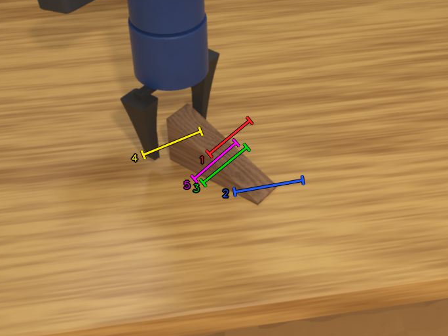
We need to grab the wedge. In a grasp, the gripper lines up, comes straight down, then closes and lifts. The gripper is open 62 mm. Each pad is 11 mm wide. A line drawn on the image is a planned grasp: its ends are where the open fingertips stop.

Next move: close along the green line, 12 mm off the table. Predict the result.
It's held firmly, and lifts cleanly.
